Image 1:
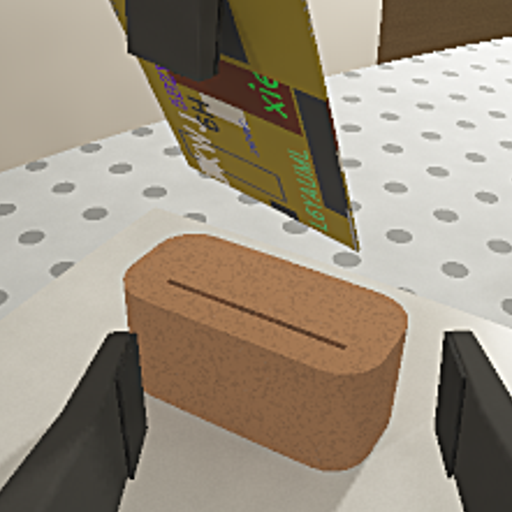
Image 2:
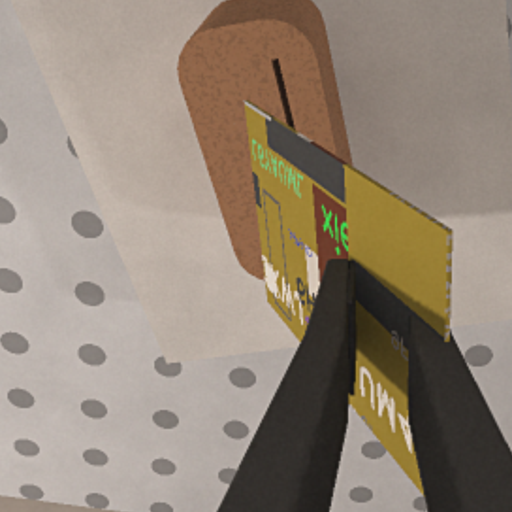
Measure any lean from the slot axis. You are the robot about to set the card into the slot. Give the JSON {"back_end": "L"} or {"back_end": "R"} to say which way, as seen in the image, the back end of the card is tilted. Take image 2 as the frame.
{"back_end": "R"}
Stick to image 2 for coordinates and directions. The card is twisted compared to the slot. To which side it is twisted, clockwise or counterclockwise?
Clockwise
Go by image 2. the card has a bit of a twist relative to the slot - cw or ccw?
cw
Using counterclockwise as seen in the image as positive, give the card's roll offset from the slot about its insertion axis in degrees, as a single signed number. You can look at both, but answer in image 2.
-9
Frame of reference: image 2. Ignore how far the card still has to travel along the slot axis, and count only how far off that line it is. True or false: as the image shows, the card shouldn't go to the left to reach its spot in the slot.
True
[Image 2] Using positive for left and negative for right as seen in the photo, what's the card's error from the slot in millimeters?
+6.8 mm
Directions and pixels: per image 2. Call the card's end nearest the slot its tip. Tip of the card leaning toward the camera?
No
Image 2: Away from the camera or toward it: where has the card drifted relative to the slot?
Away from it
